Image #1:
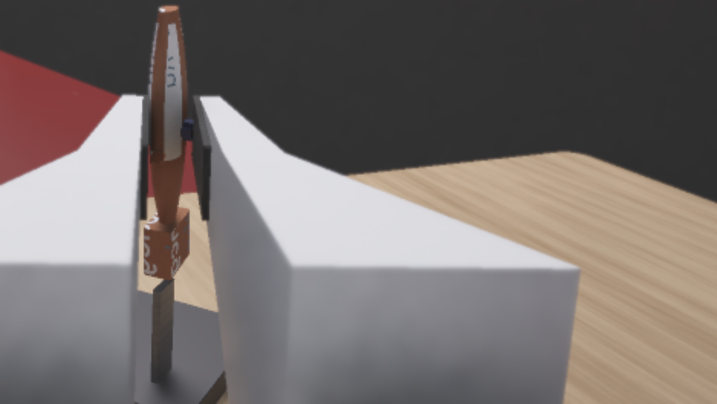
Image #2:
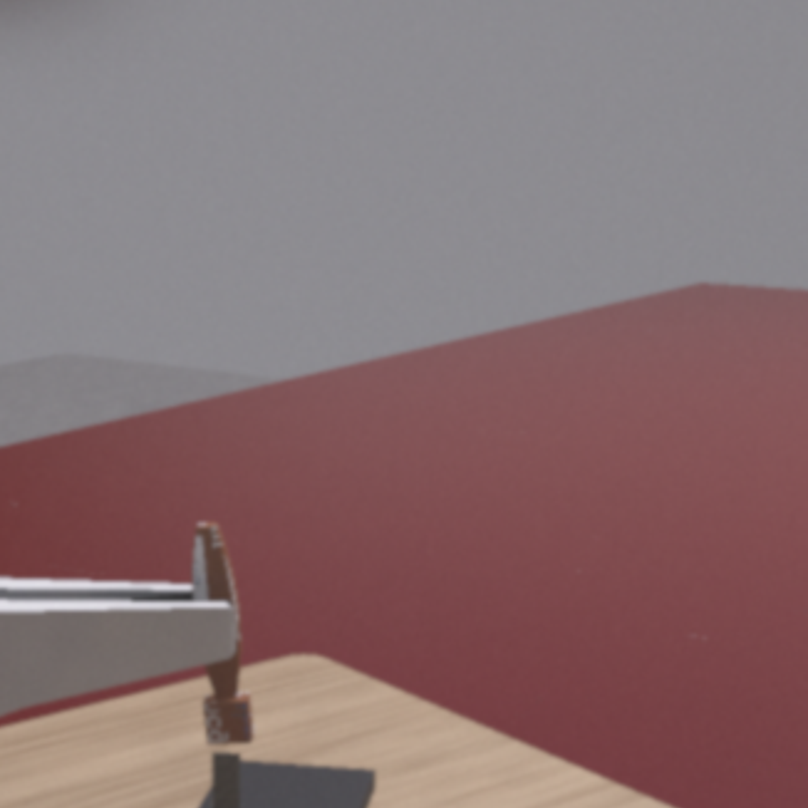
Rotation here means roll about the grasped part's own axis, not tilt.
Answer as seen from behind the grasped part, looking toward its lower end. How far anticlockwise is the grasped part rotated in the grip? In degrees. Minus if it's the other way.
-23
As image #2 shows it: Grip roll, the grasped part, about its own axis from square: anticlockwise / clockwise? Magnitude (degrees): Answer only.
Clockwise, 23 degrees
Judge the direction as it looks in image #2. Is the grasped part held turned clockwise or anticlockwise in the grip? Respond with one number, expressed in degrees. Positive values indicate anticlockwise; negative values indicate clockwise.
-23
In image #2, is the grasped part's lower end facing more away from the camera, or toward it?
Away
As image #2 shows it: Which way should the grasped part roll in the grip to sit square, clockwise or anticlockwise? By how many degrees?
Anticlockwise, 23 degrees
